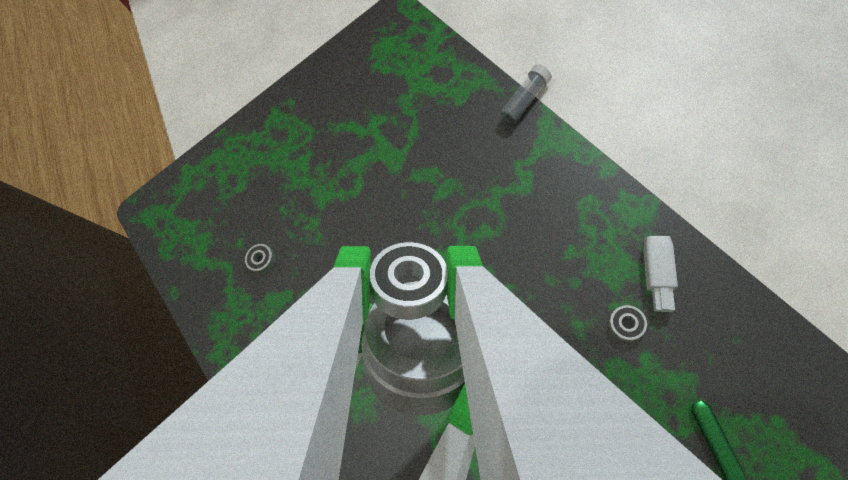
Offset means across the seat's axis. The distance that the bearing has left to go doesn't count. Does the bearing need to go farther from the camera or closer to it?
Closer to the camera, by 5 mm.

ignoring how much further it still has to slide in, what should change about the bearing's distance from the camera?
make it closer

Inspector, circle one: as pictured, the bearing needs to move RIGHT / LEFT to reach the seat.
Right

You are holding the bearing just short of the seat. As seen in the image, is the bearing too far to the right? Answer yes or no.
No
